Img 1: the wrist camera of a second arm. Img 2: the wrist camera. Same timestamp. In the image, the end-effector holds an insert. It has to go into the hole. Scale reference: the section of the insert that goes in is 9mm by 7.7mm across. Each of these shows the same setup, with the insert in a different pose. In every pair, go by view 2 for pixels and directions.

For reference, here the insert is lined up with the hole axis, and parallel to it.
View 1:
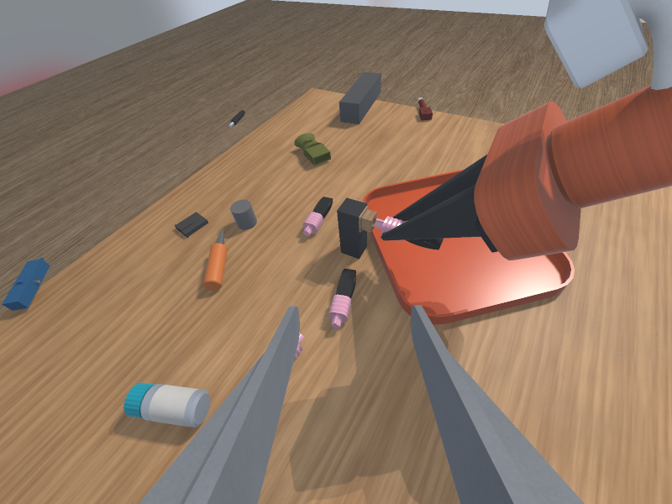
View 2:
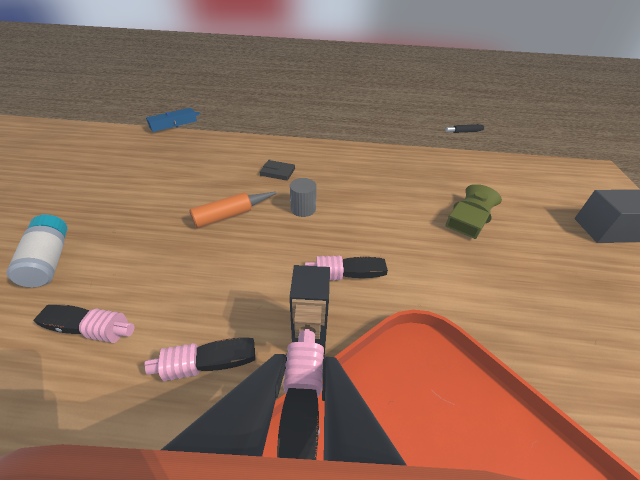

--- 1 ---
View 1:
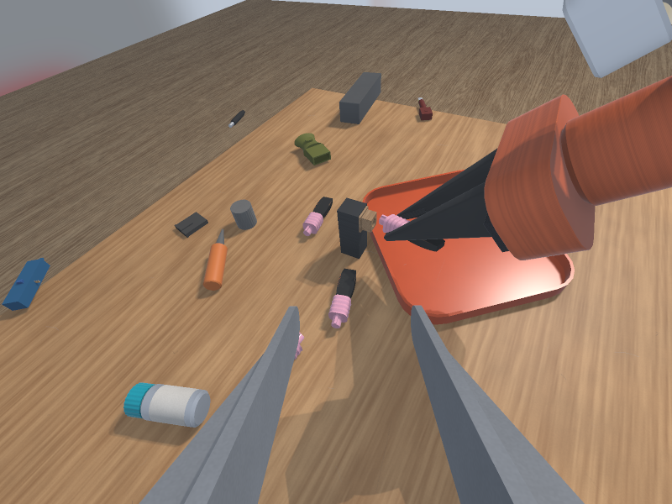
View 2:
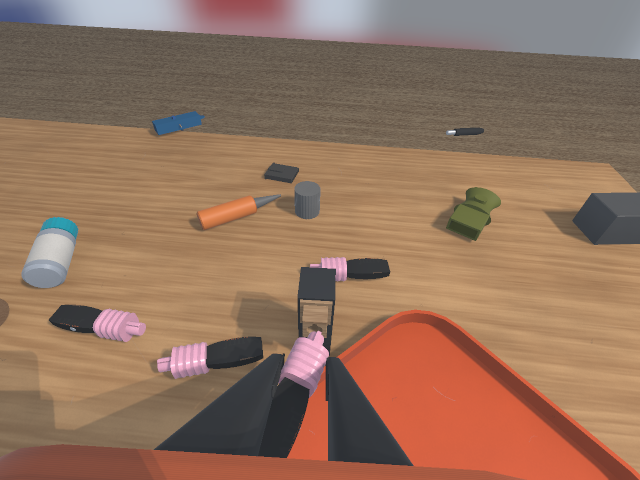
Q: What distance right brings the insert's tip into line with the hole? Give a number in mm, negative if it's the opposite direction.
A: -1
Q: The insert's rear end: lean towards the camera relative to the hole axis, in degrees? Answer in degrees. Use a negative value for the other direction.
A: +8
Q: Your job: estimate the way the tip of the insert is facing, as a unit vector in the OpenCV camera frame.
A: [0.32, -0.54, 0.78]

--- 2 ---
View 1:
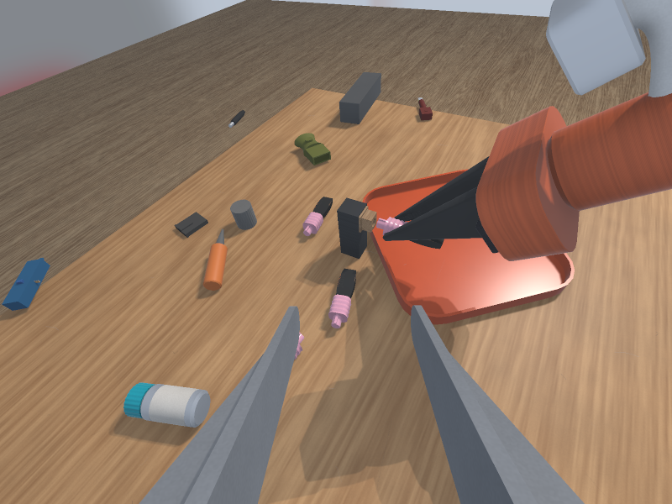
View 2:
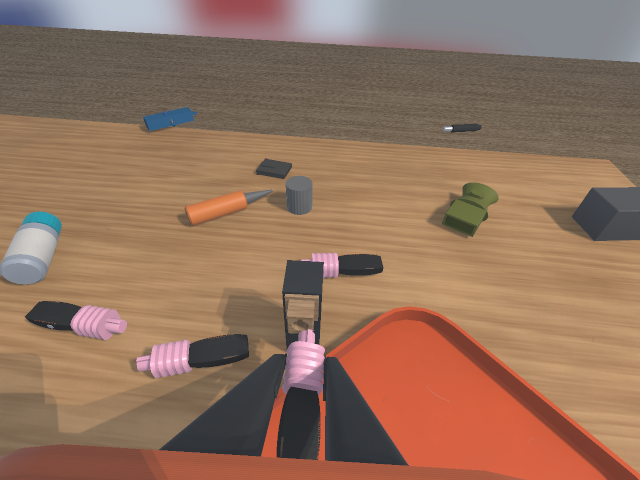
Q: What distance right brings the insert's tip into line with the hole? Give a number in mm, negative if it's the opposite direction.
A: -4
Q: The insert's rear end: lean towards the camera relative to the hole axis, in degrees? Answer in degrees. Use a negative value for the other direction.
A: -1
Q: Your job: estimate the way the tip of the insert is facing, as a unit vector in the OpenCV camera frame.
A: [0.04, -0.69, 0.72]

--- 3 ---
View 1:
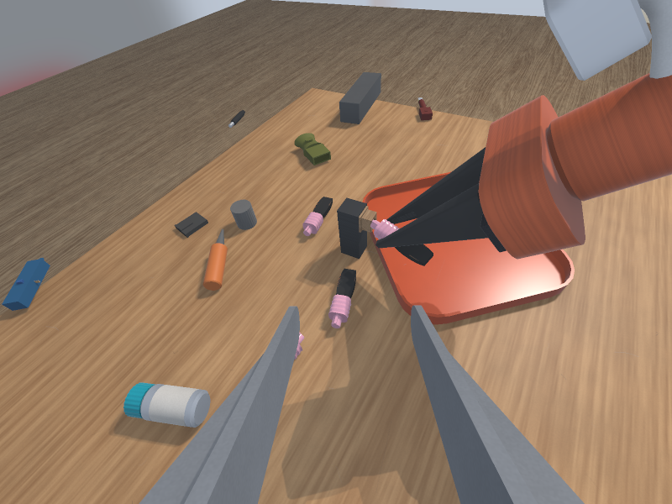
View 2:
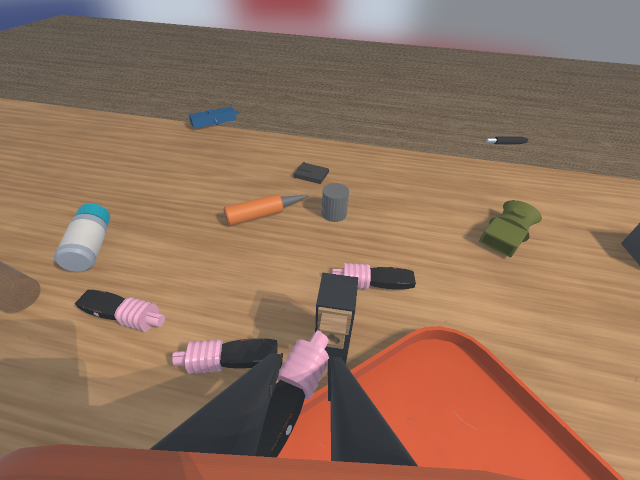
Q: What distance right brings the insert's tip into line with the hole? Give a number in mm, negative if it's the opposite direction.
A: +5
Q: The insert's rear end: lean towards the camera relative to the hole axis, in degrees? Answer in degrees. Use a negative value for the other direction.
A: -1
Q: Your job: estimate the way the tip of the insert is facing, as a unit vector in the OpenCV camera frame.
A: [0.46, -0.61, 0.64]

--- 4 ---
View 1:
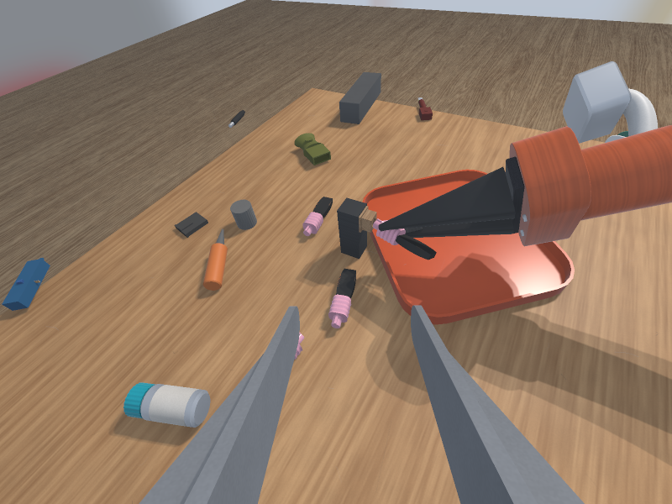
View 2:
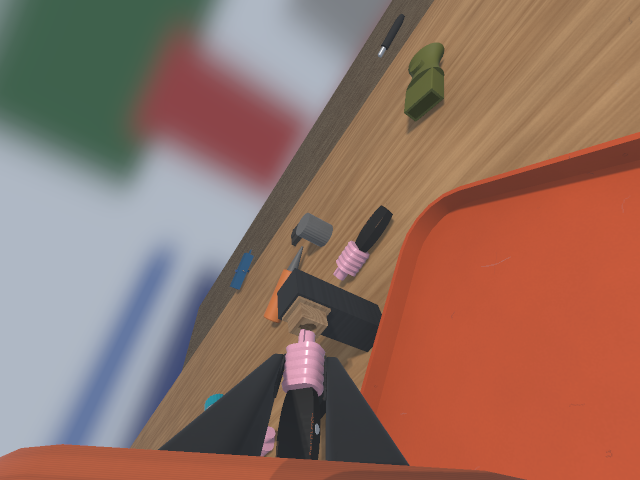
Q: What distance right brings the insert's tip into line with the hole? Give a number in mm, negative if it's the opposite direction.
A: +1
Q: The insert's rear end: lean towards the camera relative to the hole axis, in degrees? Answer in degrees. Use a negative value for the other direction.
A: -12
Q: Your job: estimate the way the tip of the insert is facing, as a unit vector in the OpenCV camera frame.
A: [0.05, -0.69, 0.72]

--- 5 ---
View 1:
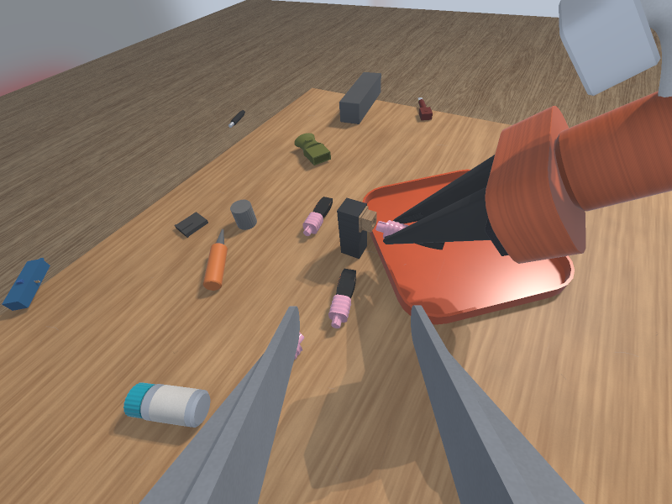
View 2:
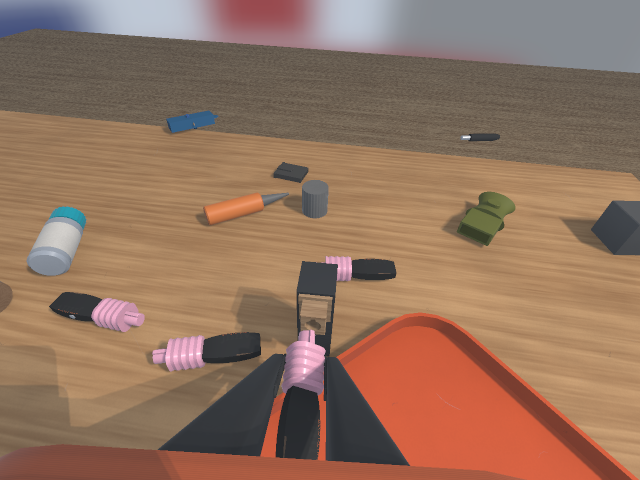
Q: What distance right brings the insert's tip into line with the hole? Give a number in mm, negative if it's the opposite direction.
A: +2
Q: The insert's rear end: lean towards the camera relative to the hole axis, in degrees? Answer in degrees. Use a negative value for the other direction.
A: -1
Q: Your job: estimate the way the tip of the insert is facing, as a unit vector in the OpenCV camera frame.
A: [0.05, -0.69, 0.72]
